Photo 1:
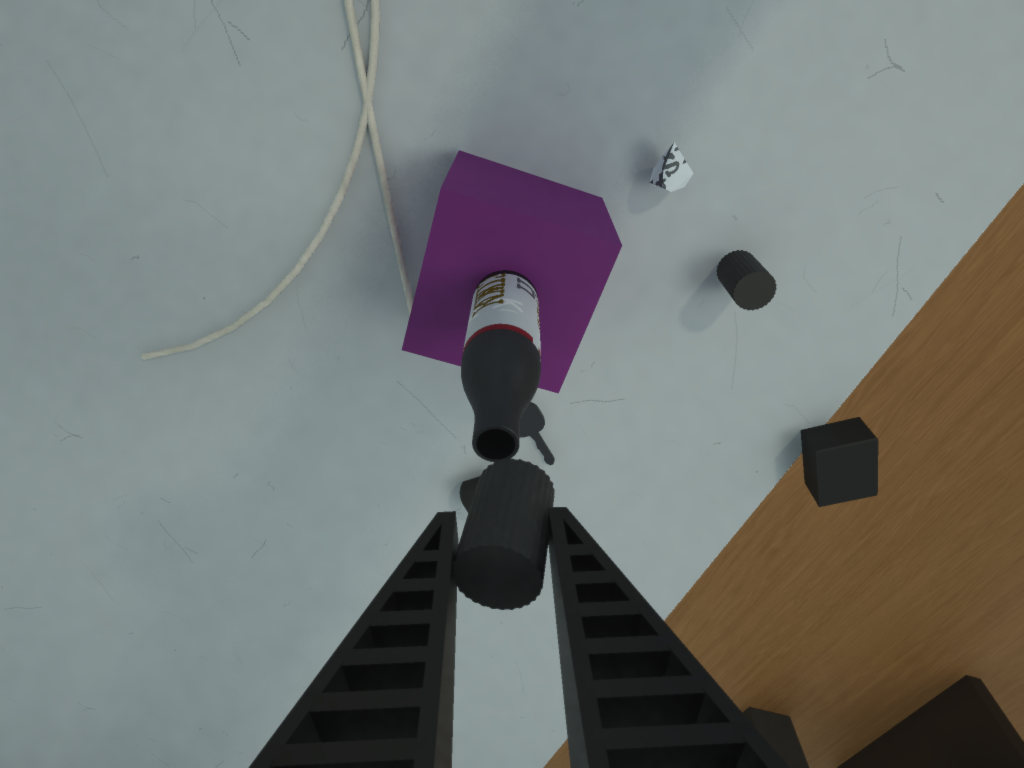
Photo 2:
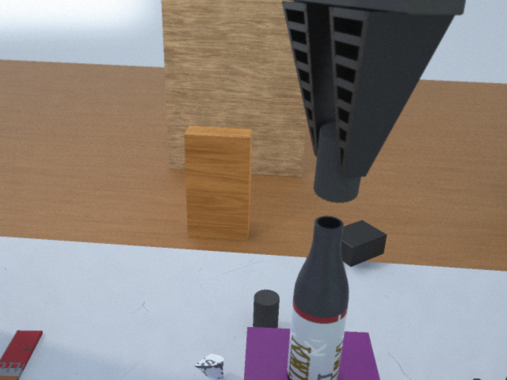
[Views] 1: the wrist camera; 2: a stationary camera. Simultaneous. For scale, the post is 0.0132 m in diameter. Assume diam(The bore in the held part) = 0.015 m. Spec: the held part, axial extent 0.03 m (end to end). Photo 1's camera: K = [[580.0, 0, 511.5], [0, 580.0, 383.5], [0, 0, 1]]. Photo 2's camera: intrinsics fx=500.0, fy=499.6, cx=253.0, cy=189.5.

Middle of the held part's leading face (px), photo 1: (516, 489)
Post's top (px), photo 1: (495, 444)
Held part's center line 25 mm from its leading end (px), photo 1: (500, 562)
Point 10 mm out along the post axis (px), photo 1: (494, 468)
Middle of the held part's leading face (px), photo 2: (335, 190)
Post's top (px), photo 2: (329, 222)
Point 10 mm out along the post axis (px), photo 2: (331, 203)
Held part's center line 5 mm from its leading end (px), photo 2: (337, 180)
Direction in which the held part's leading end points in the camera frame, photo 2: [-0.03, 0.83, 0.56]
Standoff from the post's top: 13.1 mm
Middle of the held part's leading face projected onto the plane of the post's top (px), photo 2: (332, 215)
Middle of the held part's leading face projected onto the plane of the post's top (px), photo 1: (516, 457)
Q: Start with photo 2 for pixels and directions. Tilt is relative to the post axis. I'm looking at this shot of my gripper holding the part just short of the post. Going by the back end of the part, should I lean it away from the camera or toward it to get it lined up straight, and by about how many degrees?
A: Away from the camera, 8°
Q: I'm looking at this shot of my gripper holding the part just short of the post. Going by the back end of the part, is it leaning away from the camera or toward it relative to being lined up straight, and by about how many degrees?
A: Toward the camera, 8°
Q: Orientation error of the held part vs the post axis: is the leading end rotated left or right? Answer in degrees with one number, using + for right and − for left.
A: -1
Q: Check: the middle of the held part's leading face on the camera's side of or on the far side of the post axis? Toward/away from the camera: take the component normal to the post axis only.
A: Far side
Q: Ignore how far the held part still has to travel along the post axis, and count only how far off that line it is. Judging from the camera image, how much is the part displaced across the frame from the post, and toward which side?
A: 1.4 mm toward the right
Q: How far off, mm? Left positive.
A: -1.4 mm
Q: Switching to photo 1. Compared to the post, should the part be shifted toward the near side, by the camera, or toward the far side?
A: Toward the near side, 4.2 mm.
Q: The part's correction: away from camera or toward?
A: Toward the camera.
